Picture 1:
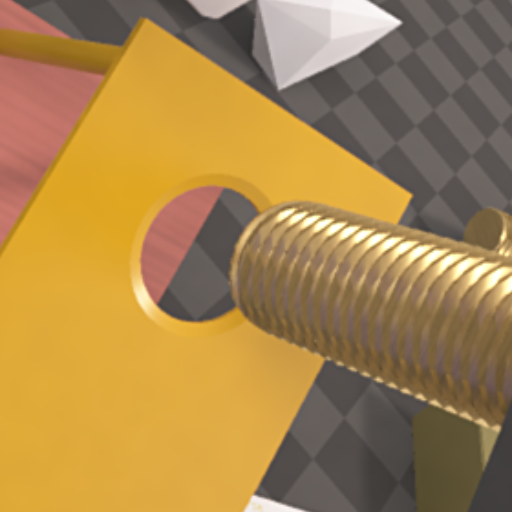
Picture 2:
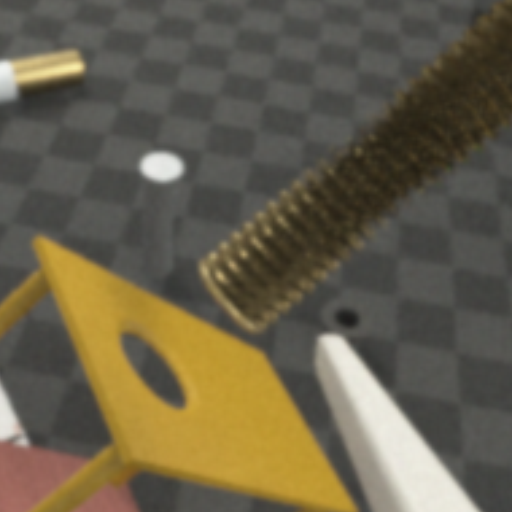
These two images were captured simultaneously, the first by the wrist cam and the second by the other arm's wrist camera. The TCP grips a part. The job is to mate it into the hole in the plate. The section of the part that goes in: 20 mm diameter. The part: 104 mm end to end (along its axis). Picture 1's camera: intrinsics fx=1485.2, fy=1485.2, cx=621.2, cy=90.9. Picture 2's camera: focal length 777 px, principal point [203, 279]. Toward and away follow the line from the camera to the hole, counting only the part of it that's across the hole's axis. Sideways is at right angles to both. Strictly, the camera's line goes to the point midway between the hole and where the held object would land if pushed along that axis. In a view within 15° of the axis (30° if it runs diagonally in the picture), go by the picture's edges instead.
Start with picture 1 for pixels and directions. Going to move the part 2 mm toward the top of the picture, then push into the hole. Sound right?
Not yet. That move goes the wrong way. Shift the part 2 mm toward the bottom of the picture. Then push it straight in.
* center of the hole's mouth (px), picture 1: [209, 255]
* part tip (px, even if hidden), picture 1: [289, 266]
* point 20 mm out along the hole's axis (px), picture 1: [274, 279]
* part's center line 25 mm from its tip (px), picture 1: [385, 299]
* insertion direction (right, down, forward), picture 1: [-0.67, -0.09, 0.74]
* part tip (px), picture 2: [229, 298]
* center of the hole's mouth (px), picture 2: [158, 365]
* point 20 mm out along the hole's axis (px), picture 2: [227, 307]
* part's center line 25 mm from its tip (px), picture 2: [323, 218]
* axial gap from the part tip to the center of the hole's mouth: 22 mm
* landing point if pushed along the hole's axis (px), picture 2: [152, 363]
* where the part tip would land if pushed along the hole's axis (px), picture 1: [217, 240]
